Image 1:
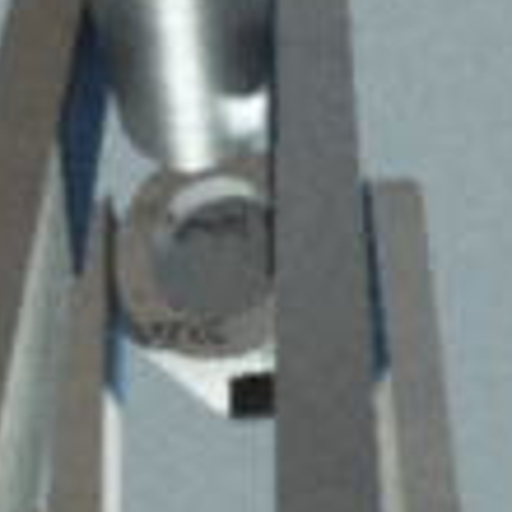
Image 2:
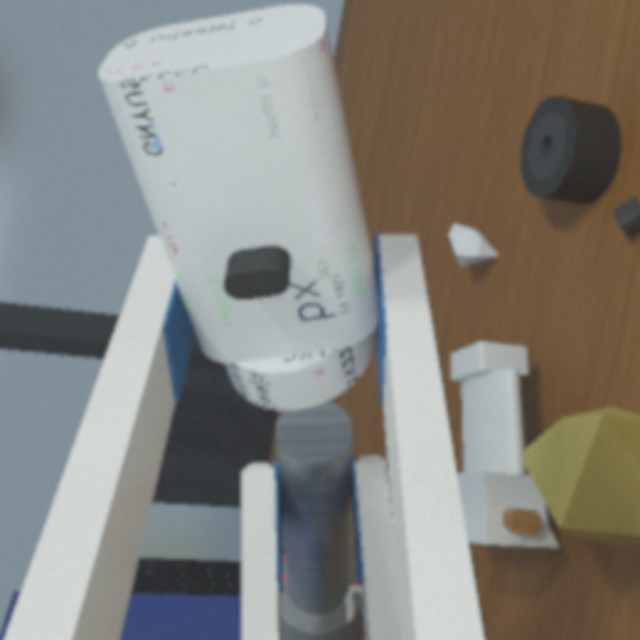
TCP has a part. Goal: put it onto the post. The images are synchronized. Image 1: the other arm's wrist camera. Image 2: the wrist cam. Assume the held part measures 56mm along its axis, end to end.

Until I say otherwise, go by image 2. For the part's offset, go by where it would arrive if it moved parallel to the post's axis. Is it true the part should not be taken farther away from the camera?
No
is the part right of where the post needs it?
no
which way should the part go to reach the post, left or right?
right
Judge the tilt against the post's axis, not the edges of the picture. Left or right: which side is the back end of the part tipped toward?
Left
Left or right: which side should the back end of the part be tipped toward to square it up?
Right
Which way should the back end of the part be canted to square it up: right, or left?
It should be canted right.
